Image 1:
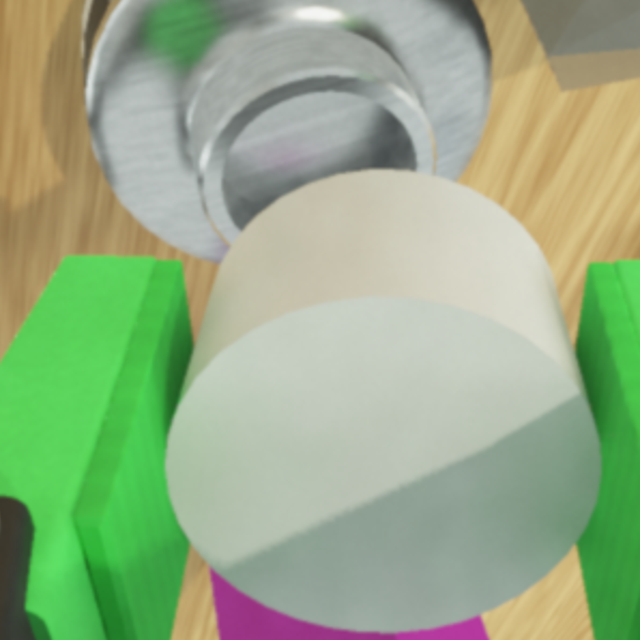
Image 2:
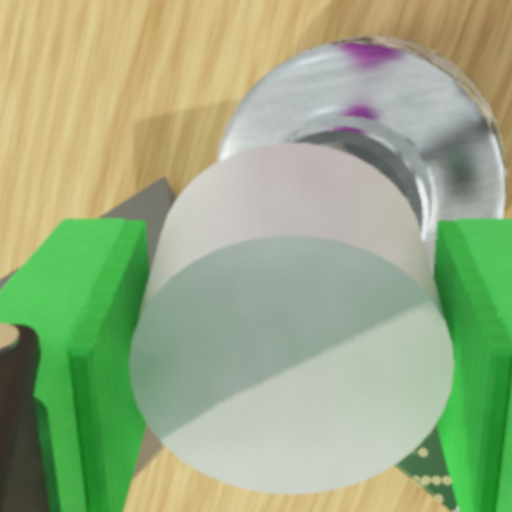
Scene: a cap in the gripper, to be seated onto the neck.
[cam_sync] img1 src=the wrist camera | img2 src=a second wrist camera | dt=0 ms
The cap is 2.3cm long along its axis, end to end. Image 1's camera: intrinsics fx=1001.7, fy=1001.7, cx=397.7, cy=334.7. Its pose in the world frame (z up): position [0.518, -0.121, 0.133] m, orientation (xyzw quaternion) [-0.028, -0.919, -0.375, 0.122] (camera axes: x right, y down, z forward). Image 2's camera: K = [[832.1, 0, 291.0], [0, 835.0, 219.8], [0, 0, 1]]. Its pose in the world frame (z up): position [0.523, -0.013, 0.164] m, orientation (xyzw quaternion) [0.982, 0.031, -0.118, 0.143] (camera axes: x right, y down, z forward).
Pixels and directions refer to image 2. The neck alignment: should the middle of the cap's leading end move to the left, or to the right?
right
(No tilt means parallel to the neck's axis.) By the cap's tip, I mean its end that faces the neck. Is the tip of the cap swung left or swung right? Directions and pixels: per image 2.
It's swung left.
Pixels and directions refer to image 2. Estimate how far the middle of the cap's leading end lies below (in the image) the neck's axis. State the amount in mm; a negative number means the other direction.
-0.3
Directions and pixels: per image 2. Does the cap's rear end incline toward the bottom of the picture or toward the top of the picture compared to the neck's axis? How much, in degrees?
12° down
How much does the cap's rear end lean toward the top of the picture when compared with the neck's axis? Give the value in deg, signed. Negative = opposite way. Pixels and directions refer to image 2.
-12
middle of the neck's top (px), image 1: (321, 180)
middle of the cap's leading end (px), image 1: (384, 331)
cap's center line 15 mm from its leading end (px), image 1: (384, 421)
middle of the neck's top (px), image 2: (338, 214)
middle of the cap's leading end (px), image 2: (291, 264)
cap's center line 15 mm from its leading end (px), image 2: (291, 330)
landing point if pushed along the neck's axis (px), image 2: (330, 211)
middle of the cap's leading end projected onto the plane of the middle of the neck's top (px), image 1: (332, 181)
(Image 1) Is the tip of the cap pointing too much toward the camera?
No
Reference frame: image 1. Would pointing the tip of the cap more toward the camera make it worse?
No
